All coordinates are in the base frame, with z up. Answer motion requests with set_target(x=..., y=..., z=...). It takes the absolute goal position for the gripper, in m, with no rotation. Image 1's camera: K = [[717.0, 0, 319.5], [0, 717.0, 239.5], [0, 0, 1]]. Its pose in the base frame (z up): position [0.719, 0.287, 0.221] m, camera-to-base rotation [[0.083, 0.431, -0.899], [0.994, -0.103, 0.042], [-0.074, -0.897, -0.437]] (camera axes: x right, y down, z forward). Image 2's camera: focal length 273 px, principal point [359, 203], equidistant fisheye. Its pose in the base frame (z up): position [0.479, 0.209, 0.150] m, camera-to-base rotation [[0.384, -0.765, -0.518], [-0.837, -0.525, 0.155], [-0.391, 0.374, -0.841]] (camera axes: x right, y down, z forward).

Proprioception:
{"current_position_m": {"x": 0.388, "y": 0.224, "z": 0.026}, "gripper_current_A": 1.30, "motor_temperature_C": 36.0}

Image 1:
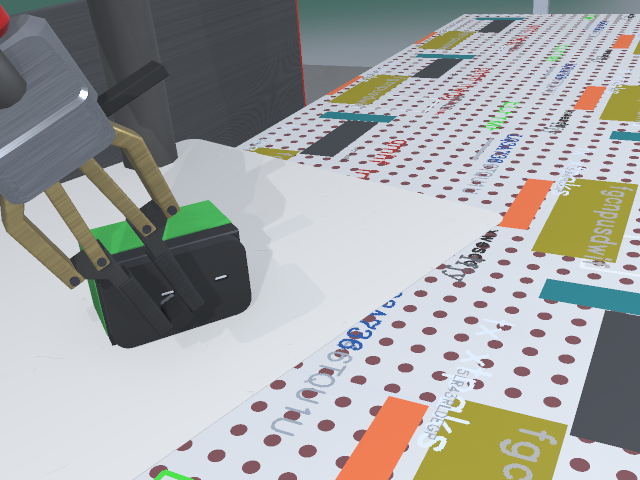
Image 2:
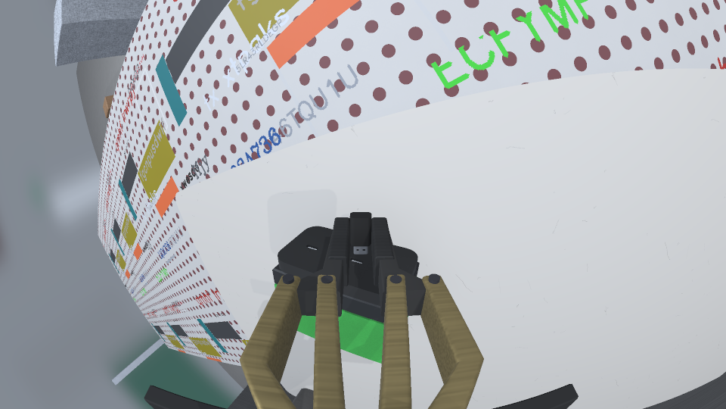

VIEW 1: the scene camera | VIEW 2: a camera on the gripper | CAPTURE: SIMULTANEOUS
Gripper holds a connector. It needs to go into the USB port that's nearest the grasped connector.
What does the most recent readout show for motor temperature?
36.0 C
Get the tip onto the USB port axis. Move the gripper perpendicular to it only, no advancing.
set_target(x=0.387, y=0.226, z=0.025)
